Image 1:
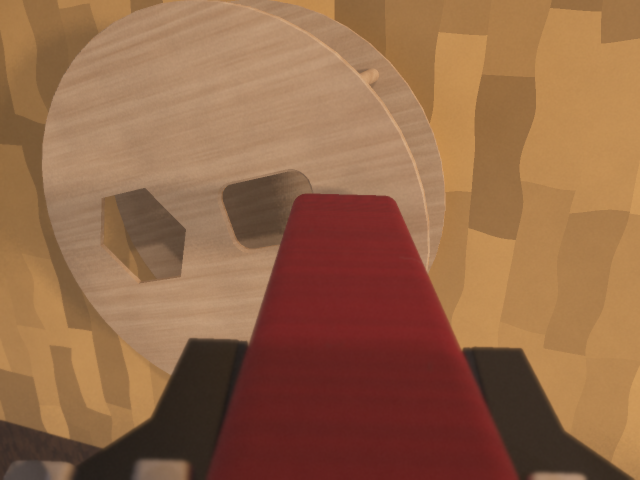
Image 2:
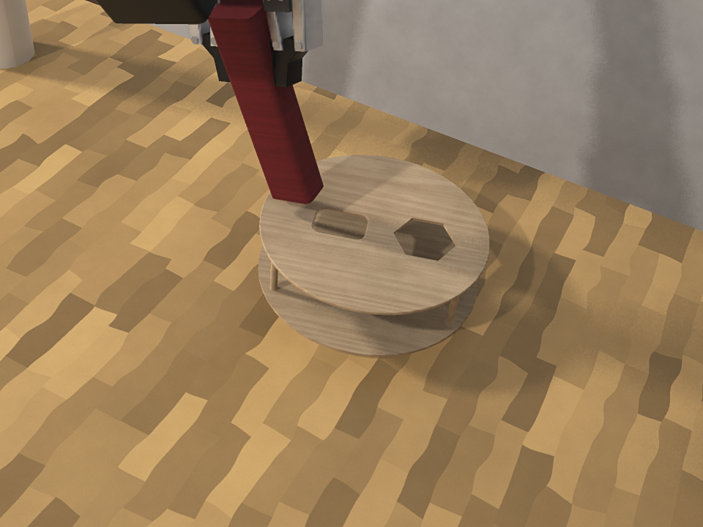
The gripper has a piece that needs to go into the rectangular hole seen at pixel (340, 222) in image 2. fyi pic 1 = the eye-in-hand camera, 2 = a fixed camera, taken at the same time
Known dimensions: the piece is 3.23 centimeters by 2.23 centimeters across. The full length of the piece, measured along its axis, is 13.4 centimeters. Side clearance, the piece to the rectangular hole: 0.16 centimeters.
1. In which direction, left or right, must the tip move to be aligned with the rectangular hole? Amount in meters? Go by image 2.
Right, 0.0310 m
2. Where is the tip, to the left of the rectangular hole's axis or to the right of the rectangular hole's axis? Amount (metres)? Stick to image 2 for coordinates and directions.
Left, 0.0310 m
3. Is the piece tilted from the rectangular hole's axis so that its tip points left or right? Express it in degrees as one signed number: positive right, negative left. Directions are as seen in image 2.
18
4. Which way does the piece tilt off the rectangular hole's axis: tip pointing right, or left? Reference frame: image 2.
Right
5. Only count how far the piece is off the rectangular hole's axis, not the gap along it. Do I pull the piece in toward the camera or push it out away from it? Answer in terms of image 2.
Pull it in toward the camera, 10.1 mm.
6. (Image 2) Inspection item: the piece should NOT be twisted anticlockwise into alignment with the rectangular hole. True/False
False
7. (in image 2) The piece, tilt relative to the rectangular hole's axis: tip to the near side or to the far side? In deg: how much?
Near side, 2 deg
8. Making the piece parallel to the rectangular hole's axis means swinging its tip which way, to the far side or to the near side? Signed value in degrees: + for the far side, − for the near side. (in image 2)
2
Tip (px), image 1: (344, 229)
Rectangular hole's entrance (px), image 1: (269, 213)
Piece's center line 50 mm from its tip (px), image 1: (347, 292)
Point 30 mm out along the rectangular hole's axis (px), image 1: (229, 246)
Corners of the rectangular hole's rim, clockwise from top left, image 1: (215, 188), (303, 168), (324, 238), (238, 253)
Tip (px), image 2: (297, 191)
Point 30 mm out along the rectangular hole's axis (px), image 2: (344, 188)
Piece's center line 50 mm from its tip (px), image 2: (277, 130)
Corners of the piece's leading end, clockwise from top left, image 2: (286, 177), (325, 183), (309, 204), (269, 198)
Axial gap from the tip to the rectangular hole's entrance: 0.0156 m
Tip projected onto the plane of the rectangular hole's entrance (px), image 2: (296, 208)
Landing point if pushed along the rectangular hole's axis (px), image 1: (357, 212)
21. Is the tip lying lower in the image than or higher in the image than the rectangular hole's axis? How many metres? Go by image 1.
Higher, 0.0040 m
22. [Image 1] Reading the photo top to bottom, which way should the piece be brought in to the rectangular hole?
Toward the bottom
